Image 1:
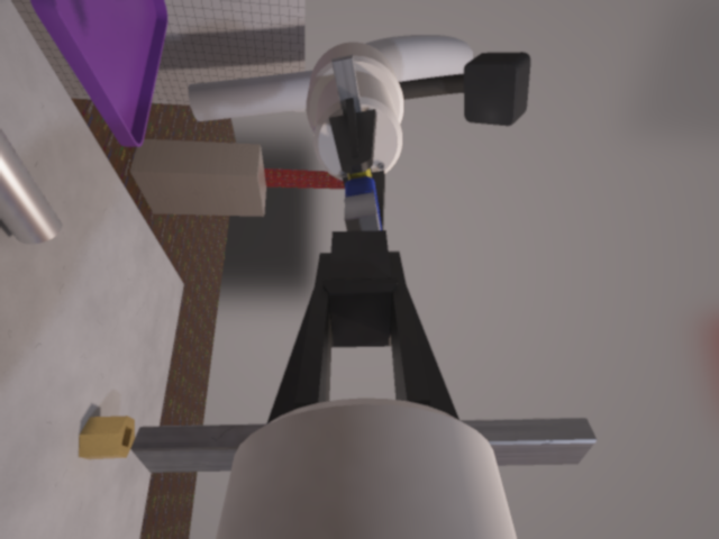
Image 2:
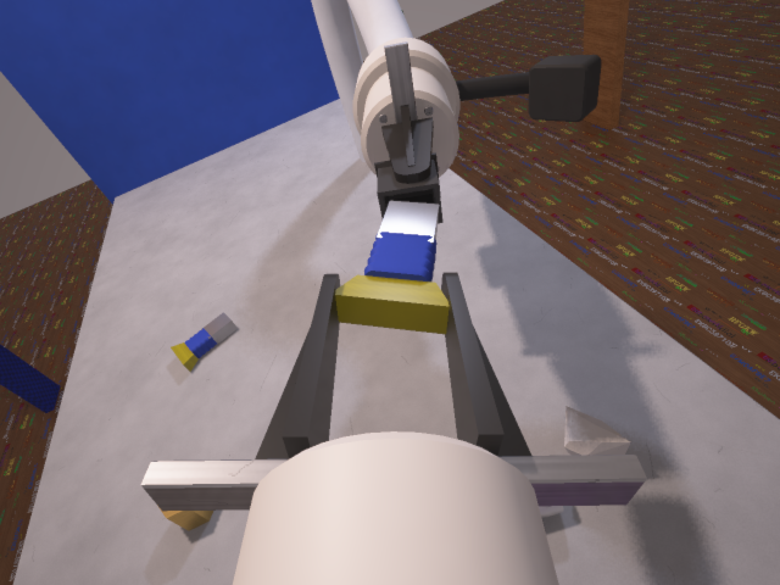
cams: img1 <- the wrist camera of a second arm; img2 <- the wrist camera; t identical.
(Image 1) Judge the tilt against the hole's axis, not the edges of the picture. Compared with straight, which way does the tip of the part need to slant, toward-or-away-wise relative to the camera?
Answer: Away from the camera
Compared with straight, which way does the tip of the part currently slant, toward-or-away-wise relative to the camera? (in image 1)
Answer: Toward the camera
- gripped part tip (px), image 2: (414, 215)
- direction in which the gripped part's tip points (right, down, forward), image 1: [0.01, 0.51, -0.86]
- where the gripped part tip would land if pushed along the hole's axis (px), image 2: (412, 203)
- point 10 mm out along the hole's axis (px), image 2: (411, 219)
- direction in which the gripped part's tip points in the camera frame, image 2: [0.17, -0.65, 0.74]
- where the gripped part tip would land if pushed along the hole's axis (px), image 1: (365, 257)
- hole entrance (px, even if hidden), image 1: (359, 259)
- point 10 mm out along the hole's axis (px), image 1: (359, 243)
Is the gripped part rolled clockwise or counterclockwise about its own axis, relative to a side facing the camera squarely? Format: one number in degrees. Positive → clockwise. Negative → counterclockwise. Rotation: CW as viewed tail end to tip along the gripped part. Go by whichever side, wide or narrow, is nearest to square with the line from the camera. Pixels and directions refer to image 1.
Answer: +7
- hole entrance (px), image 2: (410, 208)
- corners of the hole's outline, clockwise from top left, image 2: (384, 197), (433, 189), (436, 218), (389, 225)
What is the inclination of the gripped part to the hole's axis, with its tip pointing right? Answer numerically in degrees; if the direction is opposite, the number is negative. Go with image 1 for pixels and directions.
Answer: 0
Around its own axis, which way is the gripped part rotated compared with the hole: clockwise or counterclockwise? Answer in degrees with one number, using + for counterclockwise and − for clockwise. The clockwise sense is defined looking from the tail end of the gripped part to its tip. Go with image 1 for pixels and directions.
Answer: -9
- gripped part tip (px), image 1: (364, 240)
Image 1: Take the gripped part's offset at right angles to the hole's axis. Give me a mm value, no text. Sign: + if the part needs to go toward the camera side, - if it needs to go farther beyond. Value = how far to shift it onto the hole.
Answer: -1.2
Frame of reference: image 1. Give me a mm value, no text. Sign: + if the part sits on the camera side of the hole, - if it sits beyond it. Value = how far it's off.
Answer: 1.2
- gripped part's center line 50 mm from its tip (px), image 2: (395, 293)
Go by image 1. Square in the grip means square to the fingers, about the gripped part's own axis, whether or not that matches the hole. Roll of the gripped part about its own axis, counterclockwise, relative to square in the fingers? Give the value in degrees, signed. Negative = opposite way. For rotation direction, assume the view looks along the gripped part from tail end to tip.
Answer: 0
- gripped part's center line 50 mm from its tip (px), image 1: (362, 196)
